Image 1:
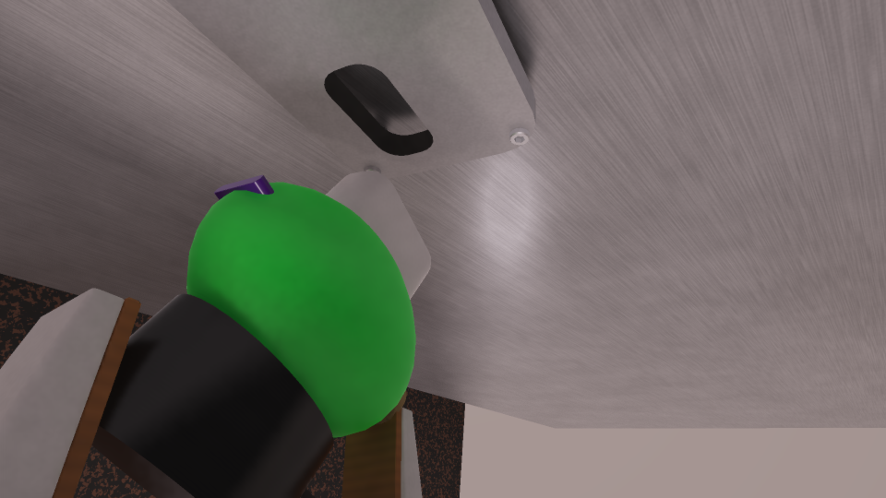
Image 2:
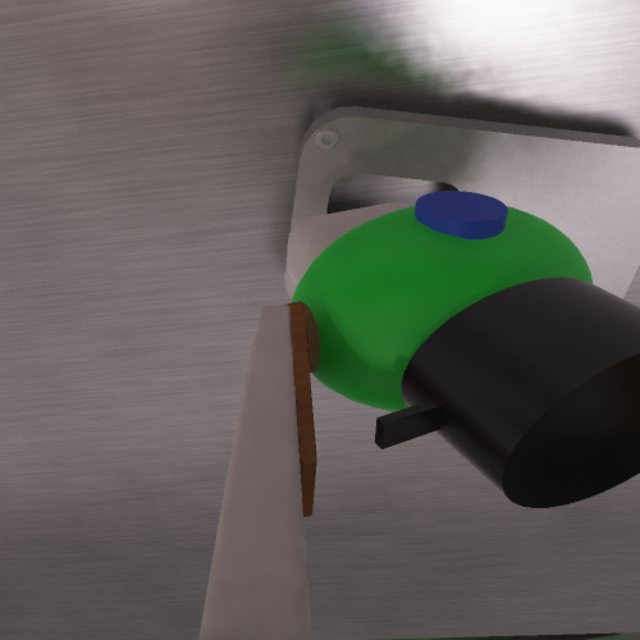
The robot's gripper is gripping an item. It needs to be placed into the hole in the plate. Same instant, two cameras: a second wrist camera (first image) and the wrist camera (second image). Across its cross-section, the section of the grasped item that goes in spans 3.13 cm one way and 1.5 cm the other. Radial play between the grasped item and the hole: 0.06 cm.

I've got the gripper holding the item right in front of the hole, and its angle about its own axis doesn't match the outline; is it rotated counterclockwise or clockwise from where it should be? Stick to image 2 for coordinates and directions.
It's rotated 4.7° counterclockwise from where it should be.
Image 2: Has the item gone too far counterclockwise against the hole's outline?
Yes
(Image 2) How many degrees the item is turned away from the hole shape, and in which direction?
4.7° counterclockwise
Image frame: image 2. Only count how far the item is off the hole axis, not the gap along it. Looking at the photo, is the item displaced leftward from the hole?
Yes
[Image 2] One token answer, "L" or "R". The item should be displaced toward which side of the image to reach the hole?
R
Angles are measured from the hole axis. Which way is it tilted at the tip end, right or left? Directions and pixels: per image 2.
left
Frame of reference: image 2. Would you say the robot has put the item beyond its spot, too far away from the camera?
No
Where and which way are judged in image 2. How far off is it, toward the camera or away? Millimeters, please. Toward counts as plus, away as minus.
+6.4 mm
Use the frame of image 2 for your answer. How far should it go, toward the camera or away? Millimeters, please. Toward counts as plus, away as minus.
-6.4 mm
